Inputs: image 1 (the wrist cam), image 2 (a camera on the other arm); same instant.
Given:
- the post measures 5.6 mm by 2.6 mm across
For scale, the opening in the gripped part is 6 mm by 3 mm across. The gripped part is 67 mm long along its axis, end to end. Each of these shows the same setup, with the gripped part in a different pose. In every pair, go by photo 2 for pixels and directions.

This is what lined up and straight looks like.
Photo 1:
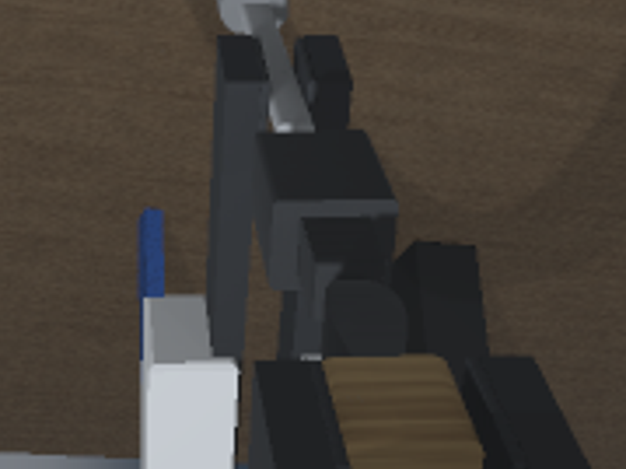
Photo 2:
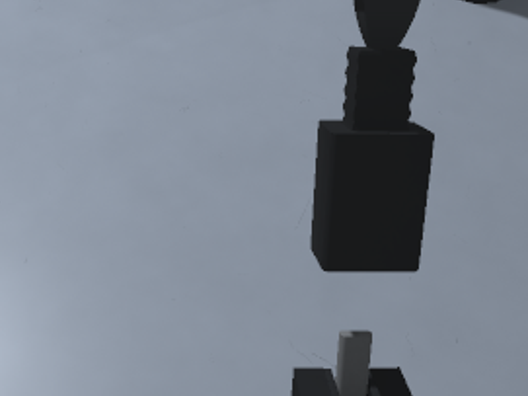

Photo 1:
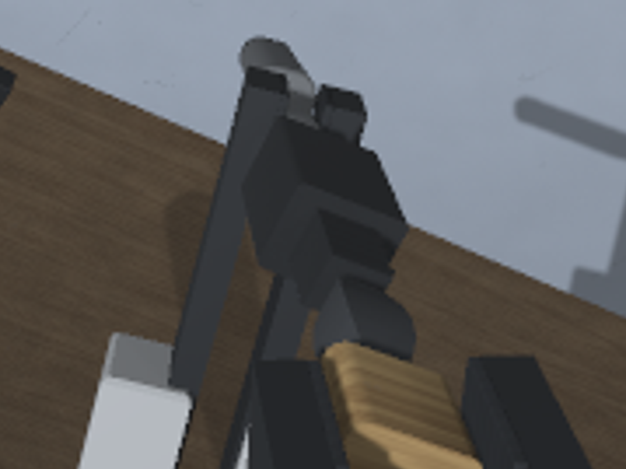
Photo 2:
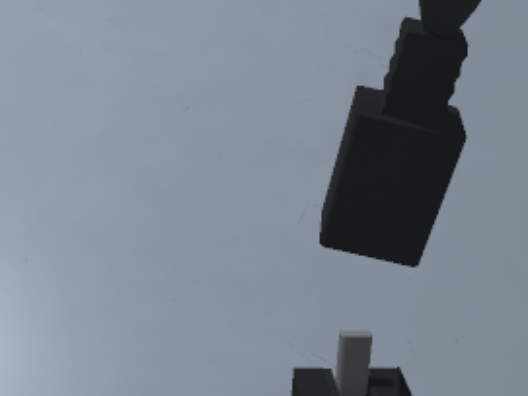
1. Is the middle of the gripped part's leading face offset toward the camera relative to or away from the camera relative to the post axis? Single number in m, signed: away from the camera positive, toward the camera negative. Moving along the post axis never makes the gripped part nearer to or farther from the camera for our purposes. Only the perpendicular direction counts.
-0.0024
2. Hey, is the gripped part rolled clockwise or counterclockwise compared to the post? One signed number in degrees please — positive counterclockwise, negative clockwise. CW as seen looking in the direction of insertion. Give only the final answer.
-10
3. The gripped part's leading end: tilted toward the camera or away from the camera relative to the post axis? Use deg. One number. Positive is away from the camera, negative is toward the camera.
12
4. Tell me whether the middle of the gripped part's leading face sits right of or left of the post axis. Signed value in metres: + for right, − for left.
0.0006
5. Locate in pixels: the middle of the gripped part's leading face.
[367, 238]
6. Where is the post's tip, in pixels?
[355, 333]

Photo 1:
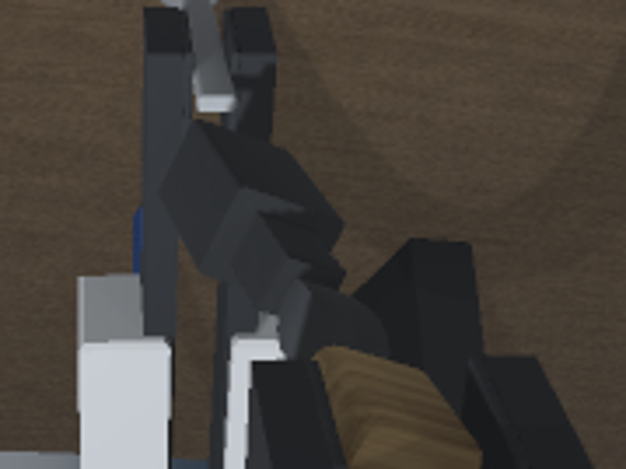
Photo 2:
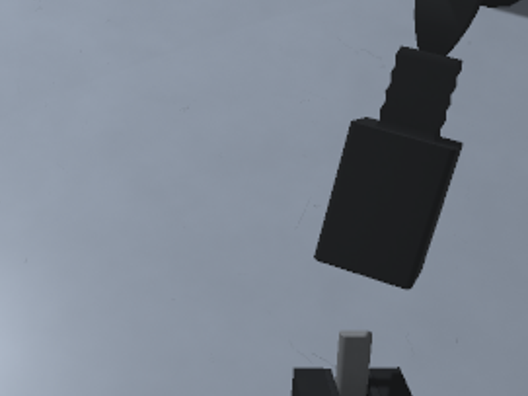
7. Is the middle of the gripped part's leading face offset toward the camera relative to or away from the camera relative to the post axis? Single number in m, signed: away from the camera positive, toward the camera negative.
-0.0044
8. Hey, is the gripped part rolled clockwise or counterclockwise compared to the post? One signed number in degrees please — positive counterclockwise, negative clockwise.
-25
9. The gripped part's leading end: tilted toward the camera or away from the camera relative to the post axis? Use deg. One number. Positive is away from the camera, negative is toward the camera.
-3
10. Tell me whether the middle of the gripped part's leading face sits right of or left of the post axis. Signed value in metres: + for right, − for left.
0.0010
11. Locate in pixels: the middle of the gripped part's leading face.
[368, 266]
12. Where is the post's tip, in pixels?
[355, 333]

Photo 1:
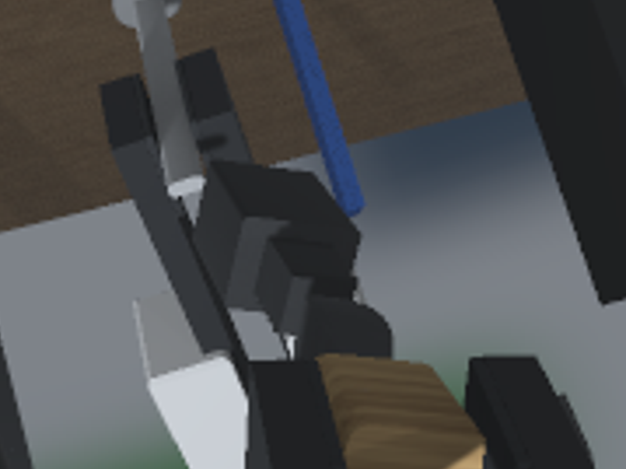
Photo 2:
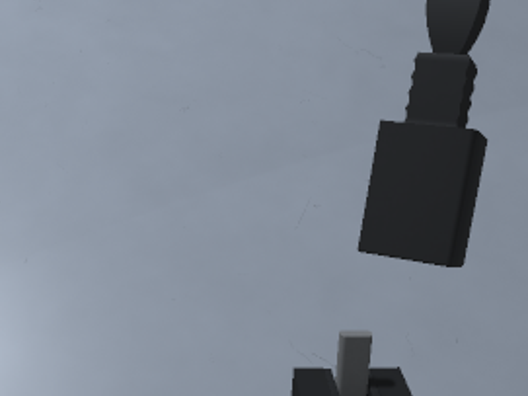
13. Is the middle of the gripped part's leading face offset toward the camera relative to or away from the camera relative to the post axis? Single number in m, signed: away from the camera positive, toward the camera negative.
0.0048
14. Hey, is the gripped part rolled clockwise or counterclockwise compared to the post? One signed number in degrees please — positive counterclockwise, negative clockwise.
-31
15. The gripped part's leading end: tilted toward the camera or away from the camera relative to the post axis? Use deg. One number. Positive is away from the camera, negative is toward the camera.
-16
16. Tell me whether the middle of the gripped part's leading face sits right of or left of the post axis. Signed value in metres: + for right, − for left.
0.0078
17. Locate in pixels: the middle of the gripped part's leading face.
[411, 259]
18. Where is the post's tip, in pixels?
[355, 333]

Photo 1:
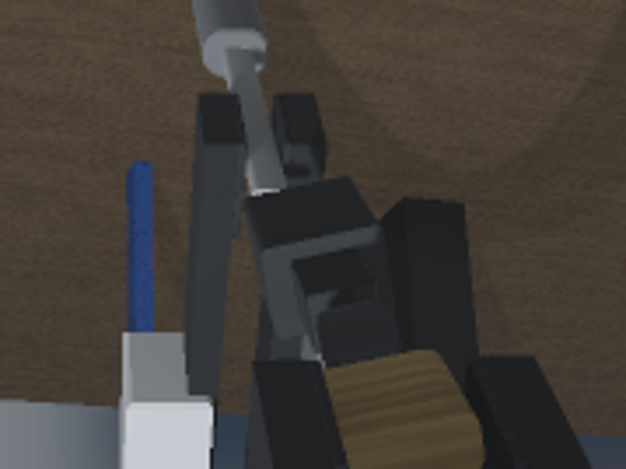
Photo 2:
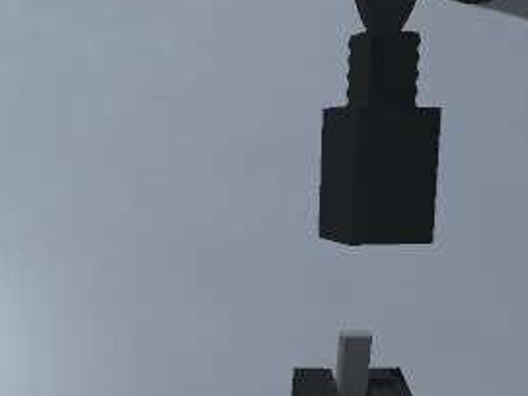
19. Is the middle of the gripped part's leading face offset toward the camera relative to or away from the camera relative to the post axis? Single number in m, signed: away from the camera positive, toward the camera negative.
0.0041
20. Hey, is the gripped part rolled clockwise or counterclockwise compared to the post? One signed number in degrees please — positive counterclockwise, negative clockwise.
13
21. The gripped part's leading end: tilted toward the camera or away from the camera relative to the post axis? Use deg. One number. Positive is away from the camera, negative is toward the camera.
-10
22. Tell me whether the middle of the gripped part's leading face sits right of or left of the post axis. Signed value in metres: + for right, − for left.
0.0016
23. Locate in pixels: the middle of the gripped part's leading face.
[374, 240]
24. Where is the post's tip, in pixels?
[355, 333]

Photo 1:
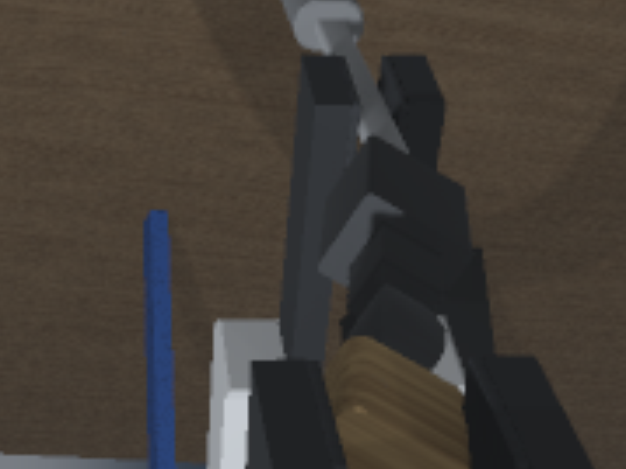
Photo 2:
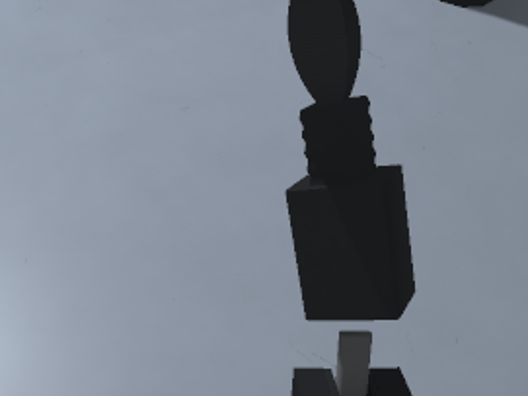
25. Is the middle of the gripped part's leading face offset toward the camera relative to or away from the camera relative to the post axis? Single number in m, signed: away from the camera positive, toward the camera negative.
-0.0030
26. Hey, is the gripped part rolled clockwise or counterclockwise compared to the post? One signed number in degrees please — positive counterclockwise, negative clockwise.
-28
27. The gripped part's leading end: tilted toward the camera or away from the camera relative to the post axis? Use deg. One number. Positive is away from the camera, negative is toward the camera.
0
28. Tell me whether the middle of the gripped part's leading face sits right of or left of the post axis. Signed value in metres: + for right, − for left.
0.0005
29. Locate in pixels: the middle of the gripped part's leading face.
[361, 306]
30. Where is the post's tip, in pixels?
[355, 333]
